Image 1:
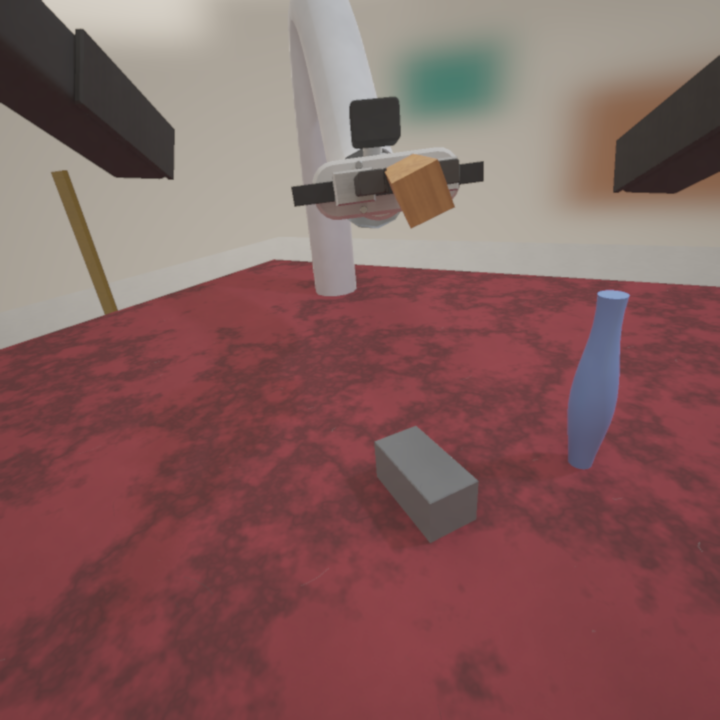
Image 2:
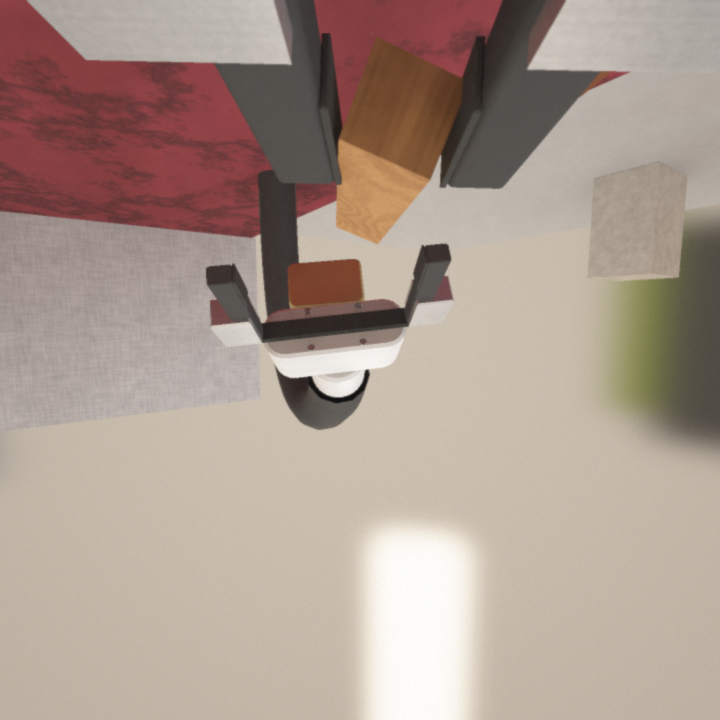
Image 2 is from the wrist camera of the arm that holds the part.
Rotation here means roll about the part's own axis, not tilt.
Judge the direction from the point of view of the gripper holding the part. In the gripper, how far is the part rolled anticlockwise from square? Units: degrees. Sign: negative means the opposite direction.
-19.6
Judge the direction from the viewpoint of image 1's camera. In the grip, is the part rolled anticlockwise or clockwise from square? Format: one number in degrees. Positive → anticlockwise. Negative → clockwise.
19.6
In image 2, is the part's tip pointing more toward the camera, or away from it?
Away
